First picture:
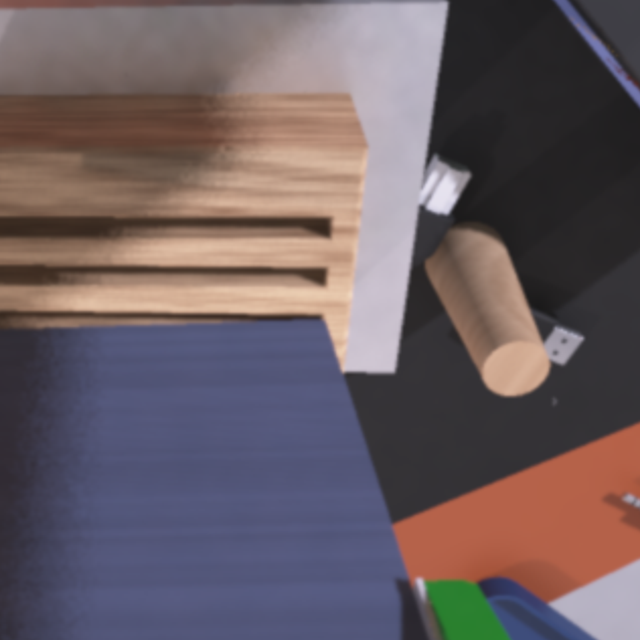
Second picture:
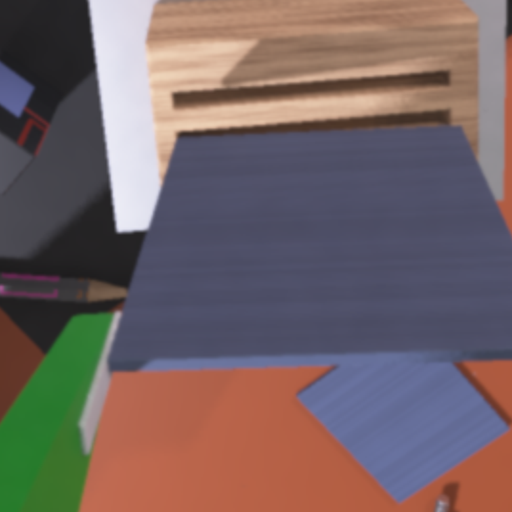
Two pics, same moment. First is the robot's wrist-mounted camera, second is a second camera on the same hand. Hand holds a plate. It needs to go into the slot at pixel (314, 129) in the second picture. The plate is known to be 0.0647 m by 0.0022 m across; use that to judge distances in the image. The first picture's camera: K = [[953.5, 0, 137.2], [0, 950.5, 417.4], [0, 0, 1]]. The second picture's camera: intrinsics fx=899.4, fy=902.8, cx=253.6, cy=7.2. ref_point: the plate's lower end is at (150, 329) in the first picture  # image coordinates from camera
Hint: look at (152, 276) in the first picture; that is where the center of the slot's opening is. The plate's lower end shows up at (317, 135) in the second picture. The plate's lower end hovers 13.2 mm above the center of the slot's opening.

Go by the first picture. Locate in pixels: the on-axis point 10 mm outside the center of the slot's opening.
(149, 300)
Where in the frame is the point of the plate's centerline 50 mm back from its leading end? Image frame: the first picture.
(155, 505)
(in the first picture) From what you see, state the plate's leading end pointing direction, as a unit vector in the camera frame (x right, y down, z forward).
[0.00, -0.59, 0.81]
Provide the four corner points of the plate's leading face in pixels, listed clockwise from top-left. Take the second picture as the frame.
(179, 137), (458, 124), (458, 133), (179, 146)
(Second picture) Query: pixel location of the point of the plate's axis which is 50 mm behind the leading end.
(324, 250)
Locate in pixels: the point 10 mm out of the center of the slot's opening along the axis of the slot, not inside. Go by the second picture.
(318, 146)
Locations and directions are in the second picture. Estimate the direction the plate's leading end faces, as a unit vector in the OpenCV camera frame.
[0.04, -0.26, 0.96]
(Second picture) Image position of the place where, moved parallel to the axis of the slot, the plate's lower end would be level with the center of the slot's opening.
(311, 112)
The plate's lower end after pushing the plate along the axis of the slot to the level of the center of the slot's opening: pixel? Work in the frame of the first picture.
(155, 296)
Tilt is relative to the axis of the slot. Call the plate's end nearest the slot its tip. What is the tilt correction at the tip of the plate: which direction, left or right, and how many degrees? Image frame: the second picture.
Left, 5°
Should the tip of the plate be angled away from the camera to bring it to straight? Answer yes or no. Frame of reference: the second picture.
no
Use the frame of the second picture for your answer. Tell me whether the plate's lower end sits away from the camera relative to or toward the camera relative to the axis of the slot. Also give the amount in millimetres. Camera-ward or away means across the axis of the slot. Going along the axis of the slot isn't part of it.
toward, 4.3 mm
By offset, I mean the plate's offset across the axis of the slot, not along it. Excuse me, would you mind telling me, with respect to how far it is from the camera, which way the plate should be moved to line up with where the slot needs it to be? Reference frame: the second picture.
Farther from the camera
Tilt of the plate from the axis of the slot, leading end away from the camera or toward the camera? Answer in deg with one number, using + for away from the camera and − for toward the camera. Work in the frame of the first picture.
-1
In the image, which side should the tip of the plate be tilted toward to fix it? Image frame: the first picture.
Right
